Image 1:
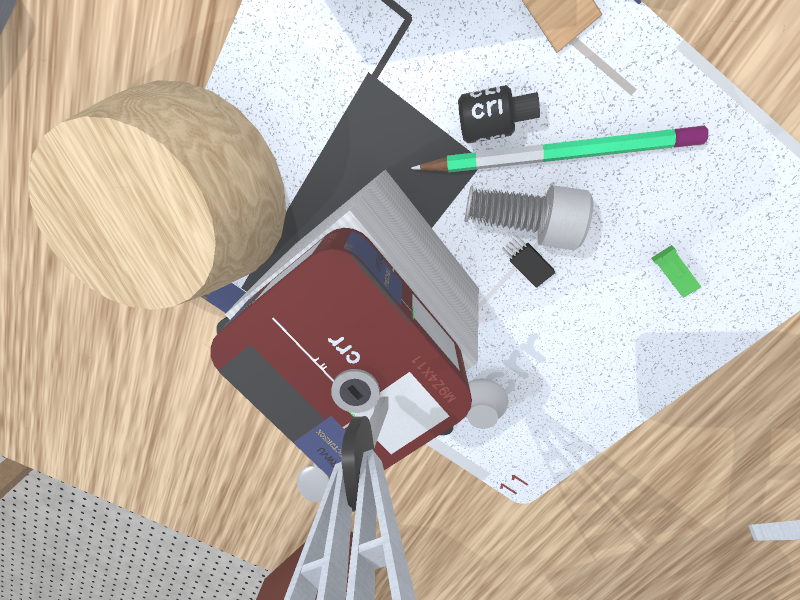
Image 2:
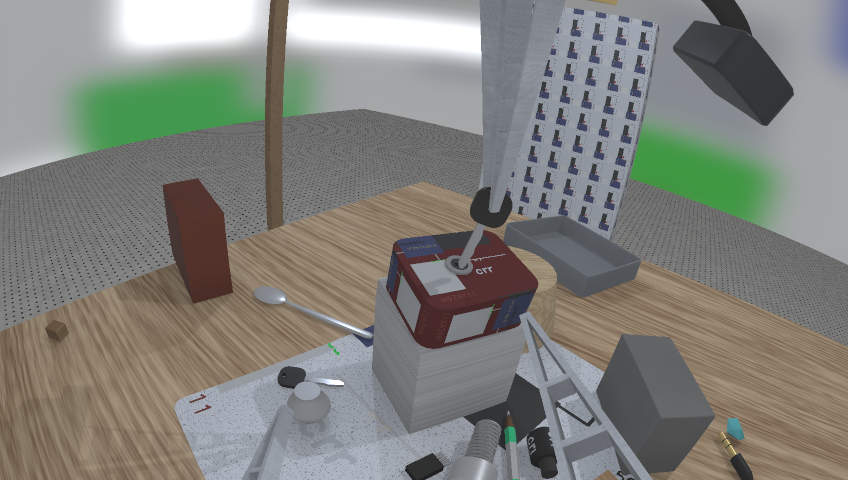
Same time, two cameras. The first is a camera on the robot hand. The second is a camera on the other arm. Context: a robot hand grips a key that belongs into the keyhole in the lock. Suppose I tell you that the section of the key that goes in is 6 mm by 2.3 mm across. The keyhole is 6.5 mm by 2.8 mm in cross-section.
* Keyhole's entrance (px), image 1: (355, 392)
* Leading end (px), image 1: (385, 398)
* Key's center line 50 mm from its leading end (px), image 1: (355, 473)
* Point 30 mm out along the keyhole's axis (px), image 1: (345, 441)
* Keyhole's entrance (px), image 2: (459, 264)
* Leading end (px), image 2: (460, 267)
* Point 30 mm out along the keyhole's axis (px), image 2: (470, 226)
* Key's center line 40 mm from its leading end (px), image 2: (488, 213)
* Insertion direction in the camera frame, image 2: [-0.18, 0.81, 0.56]
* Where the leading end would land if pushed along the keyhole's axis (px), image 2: (458, 275)
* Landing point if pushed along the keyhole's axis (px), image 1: (386, 389)
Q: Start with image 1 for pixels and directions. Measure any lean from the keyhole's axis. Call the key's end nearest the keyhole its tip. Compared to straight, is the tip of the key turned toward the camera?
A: No
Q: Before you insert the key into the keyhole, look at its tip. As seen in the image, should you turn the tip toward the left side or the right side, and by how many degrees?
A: The left side, 8 degrees
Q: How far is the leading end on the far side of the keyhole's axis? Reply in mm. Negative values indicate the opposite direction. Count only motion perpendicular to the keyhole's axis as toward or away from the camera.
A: -3.0
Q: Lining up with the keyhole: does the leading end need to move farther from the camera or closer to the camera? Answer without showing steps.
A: Farther
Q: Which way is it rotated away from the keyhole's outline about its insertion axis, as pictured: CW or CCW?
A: CW
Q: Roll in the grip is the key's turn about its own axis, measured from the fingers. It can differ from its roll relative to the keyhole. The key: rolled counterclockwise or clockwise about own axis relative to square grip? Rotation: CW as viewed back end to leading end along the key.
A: Clockwise
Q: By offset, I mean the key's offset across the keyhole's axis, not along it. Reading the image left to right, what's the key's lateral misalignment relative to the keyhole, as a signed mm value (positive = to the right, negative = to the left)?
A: +11.5 mm
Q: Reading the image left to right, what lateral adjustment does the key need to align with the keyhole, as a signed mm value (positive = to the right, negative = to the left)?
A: -11.5 mm
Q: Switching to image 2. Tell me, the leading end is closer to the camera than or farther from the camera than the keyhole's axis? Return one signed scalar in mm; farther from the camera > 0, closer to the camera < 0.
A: -11.8
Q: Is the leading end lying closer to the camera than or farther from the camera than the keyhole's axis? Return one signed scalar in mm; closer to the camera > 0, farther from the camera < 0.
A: 11.8
